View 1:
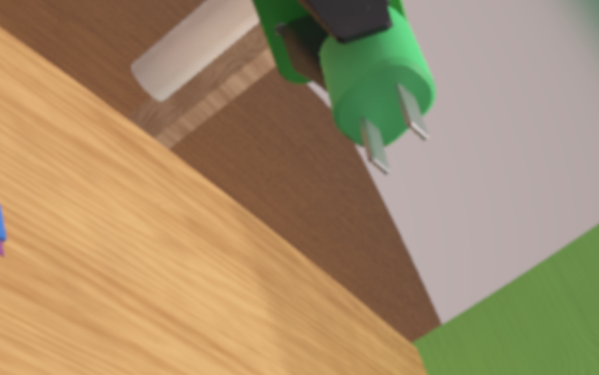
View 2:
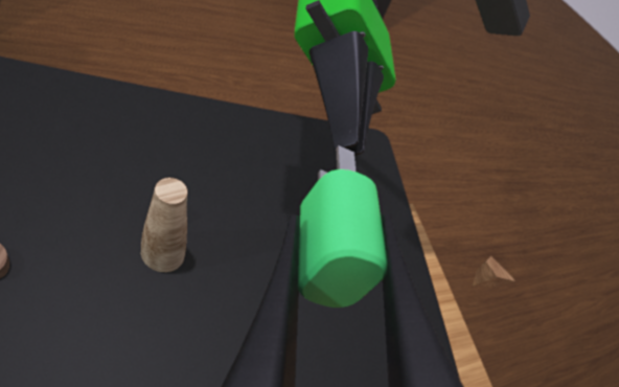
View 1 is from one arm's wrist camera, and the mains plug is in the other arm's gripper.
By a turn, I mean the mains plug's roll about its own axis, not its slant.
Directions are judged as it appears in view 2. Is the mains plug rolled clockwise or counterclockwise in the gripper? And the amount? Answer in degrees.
clockwise, 31.4°
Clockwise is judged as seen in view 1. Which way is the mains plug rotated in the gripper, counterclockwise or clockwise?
counterclockwise
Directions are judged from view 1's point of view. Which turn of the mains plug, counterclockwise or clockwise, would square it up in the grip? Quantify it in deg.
clockwise, 31.4°
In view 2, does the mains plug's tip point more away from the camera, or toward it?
away
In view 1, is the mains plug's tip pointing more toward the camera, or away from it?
toward
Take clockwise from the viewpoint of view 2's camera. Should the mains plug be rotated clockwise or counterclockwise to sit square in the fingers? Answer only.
counterclockwise
